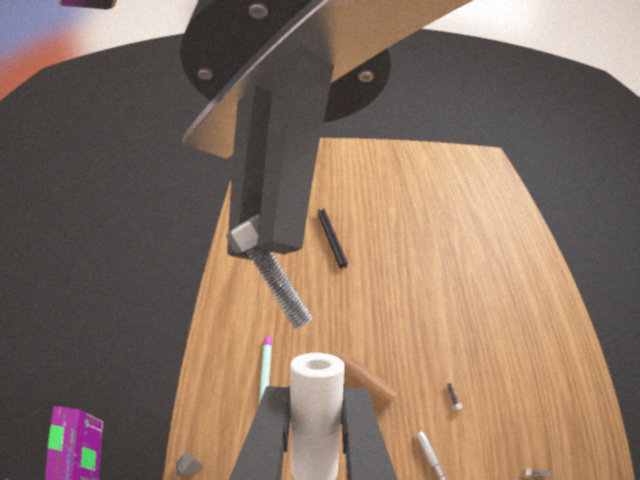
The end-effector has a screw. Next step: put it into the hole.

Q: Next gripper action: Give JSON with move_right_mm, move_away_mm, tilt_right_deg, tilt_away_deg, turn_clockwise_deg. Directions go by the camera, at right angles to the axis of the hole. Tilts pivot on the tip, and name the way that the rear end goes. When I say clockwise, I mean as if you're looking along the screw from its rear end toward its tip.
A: {"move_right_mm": 4.0, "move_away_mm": -5.6, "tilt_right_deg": 30, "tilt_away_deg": 7, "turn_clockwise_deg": 0}
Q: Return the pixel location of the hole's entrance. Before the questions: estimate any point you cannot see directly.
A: [317, 363]
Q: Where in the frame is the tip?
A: [302, 322]
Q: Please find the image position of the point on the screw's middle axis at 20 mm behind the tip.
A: [264, 260]
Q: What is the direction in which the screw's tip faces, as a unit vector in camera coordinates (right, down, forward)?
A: [0.48, 0.85, 0.20]
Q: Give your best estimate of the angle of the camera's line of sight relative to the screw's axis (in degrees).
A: 68
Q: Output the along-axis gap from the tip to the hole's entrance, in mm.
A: 9.6
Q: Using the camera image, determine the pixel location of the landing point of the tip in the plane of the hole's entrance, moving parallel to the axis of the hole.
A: [302, 354]
